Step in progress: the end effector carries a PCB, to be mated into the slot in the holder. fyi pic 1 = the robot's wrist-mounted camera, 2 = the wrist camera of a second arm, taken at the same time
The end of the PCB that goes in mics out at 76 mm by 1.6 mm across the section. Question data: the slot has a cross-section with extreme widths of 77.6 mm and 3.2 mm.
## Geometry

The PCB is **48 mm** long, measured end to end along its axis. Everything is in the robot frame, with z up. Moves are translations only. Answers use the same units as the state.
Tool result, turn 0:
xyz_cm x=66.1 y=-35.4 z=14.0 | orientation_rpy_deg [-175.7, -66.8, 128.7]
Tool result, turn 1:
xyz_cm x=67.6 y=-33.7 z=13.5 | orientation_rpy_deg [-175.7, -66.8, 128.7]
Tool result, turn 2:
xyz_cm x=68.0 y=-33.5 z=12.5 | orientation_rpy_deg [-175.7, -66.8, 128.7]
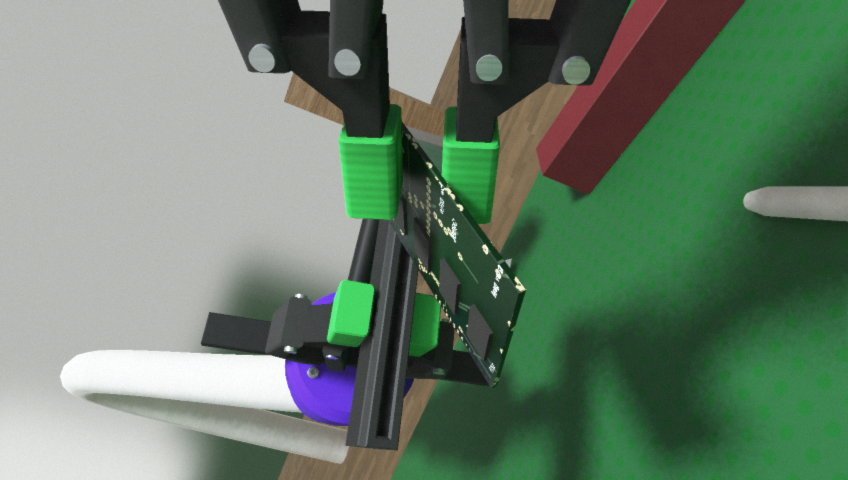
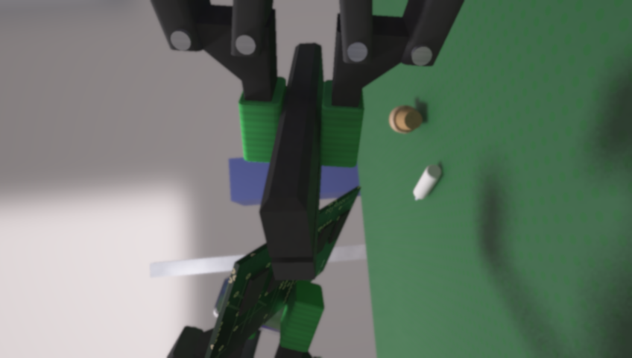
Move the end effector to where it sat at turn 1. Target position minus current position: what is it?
x=-0.4 y=-0.2 z=1.0

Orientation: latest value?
[-175.7, -66.8, 128.7]
